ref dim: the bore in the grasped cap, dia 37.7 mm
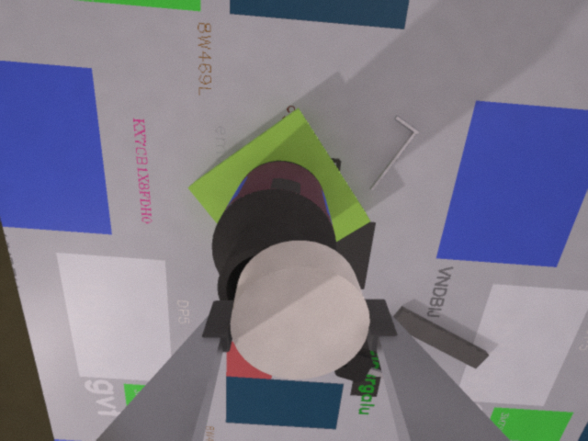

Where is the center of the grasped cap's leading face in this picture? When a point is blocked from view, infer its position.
(297,294)

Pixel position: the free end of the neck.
(268,292)

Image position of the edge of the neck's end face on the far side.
(266,332)

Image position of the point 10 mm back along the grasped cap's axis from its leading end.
(299,312)

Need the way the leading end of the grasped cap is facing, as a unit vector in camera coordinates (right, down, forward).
[-0.04, -0.38, 0.93]

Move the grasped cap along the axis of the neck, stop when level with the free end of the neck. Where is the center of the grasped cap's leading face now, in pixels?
(297,292)

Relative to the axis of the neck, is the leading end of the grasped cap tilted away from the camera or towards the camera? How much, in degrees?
1° towards

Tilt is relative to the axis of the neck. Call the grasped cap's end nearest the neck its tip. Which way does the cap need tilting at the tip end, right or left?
Right

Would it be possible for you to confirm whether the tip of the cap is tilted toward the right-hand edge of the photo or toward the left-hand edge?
It is tilted toward the left-hand edge.

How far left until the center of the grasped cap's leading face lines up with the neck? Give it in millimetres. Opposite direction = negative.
10.3

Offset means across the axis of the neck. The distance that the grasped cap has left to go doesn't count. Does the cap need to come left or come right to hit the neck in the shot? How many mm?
Left, 10.3 mm
